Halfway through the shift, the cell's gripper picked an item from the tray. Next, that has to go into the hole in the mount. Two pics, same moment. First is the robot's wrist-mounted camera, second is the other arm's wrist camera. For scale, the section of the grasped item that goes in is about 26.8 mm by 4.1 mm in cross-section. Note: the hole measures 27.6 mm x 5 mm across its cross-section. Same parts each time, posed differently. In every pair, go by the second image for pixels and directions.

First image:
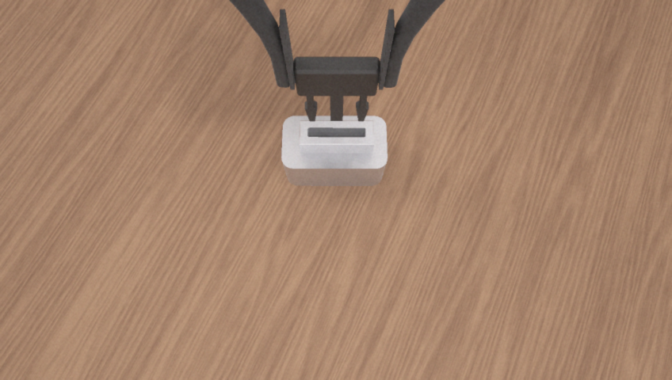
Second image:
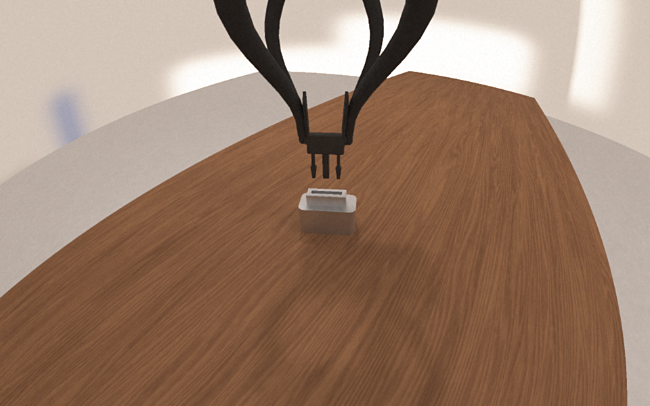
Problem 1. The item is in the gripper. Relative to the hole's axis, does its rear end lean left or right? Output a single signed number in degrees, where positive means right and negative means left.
0
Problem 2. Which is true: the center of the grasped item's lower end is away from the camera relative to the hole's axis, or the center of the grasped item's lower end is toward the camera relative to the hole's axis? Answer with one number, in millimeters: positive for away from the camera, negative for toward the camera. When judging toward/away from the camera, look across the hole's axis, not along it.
0
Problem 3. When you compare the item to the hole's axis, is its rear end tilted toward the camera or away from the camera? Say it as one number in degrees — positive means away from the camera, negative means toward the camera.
0
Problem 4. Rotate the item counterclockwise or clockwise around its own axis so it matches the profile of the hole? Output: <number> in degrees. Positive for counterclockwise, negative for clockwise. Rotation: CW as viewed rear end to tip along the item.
0
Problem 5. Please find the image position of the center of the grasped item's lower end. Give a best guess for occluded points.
(326, 177)
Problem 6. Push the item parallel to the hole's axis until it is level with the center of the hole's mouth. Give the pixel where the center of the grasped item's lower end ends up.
(326, 192)
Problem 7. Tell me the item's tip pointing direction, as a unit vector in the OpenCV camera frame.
[0.02, 0.82, 0.57]

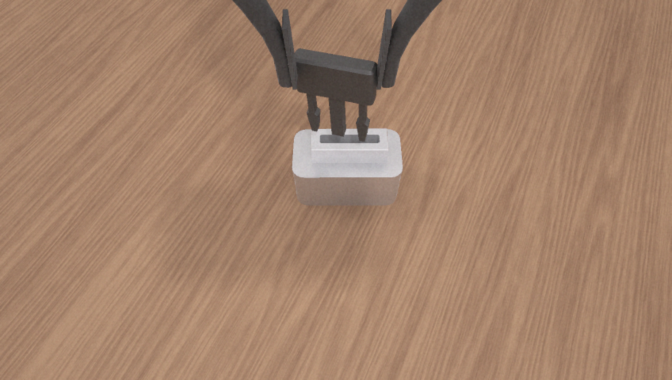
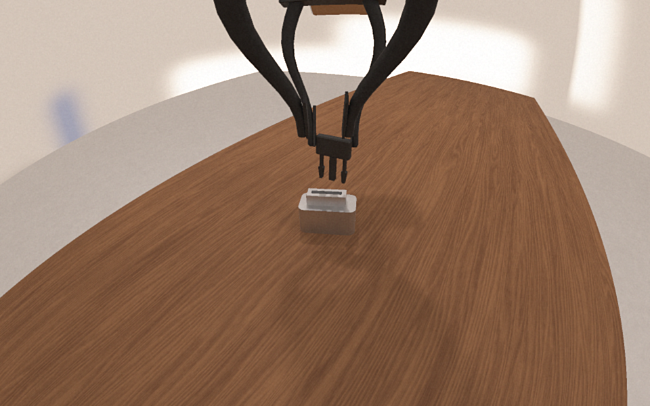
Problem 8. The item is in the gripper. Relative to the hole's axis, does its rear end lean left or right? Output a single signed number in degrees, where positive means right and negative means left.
2
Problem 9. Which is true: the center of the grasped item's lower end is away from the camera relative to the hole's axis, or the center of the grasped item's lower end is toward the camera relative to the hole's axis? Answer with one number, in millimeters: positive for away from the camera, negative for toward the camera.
4
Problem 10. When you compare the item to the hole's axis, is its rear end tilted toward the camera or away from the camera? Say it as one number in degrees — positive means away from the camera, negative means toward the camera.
-1
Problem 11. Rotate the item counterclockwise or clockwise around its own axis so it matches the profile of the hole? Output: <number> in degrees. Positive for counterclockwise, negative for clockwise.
17
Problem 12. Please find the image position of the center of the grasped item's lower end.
(332, 179)
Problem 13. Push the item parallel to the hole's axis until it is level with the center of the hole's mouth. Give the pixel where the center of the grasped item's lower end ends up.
(332, 189)
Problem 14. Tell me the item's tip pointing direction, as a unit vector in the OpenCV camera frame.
[-0.02, 0.81, 0.58]

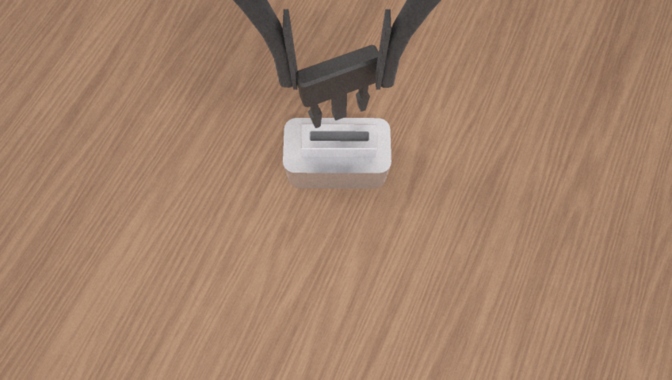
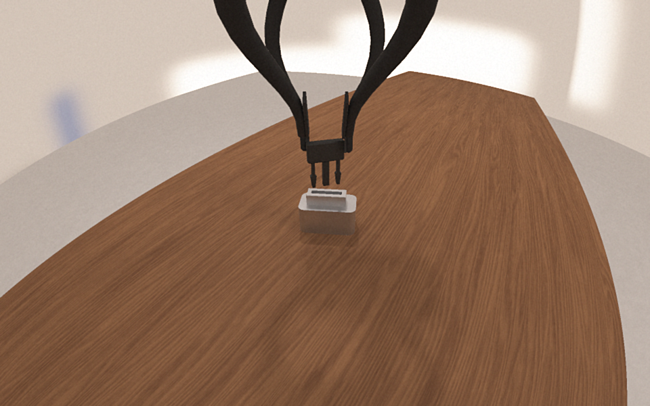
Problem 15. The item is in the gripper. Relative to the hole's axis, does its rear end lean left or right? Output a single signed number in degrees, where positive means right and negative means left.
1
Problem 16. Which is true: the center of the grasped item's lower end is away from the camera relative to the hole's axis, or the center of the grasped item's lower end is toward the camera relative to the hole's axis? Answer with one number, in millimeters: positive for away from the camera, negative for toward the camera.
-5
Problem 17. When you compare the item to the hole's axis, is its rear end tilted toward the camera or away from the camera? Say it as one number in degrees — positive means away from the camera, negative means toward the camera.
0
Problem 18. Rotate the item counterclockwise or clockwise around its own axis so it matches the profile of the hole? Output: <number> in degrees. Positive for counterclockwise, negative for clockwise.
-22
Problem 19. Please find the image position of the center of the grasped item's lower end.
(325, 184)
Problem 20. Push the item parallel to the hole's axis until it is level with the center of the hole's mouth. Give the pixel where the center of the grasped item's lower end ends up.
(326, 195)
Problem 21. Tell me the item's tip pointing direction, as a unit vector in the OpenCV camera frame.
[0.01, 0.82, 0.57]

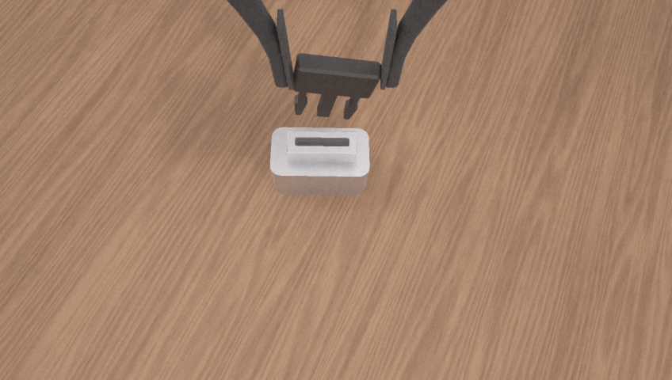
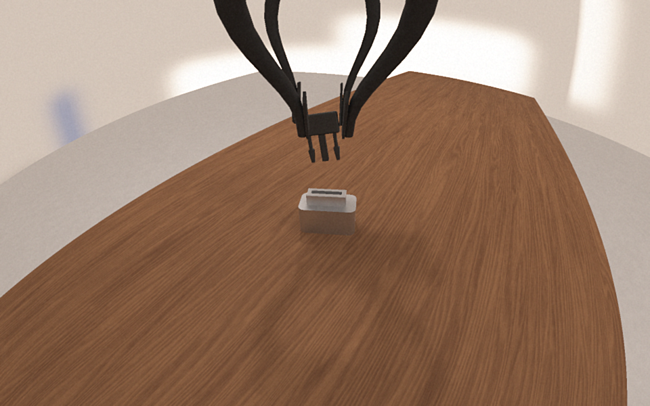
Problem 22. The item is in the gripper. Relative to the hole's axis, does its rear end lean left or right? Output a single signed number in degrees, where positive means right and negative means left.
-8
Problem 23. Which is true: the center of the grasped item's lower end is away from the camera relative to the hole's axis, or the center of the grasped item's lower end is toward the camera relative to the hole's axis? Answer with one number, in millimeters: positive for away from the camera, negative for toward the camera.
2
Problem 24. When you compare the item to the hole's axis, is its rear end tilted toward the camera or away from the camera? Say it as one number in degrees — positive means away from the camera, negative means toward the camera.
8
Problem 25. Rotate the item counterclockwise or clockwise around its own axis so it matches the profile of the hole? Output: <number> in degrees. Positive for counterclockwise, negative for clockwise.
0
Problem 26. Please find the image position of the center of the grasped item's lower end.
(325, 160)
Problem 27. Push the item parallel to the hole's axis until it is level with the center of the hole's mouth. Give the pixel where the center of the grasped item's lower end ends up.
(326, 191)
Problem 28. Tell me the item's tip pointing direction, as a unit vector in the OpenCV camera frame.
[0.15, 0.88, 0.44]
